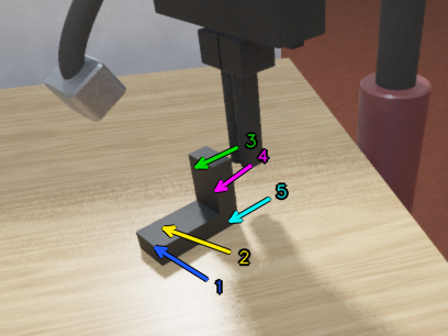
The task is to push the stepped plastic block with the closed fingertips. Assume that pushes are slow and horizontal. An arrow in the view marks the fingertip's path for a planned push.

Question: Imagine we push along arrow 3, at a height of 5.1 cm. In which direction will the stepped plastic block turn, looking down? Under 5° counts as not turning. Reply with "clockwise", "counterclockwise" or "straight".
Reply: counterclockwise
